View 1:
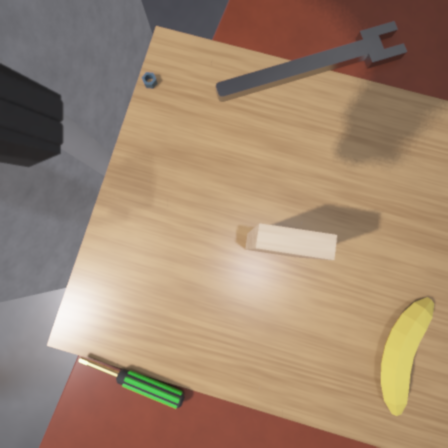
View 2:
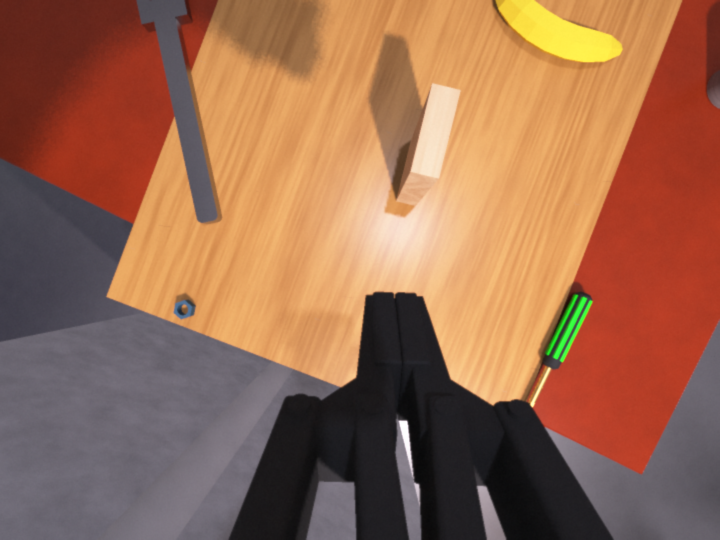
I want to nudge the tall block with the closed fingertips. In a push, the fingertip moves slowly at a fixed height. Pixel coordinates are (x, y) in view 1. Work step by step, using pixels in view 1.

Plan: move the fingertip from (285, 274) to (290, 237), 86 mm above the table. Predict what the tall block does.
Center of mass: (281, 243)
The push is 86 mm up, and the edge of the base is 10 mm past the center of mass.
Tipping takes table friction over about 0.1, and most tables have more.
Answer: It starts to tip over.
